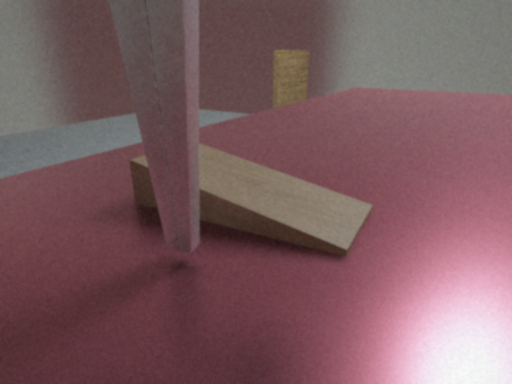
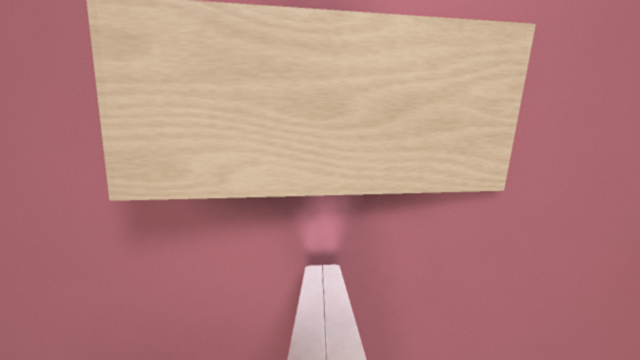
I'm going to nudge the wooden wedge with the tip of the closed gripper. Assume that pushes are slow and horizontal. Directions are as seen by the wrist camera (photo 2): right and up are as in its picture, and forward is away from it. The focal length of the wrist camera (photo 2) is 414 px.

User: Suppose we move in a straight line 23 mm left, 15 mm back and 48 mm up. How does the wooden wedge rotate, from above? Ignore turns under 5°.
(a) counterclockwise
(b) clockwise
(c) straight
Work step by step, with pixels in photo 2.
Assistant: The push goes from [322, 271] to [244, 120].
In photo 2, it goes mostly up.
The center of mass is at [277, 103].
The push's line passes left of the center of mass.
Pushing up, left of the center of mass, turns it clockwise.
Answer: b
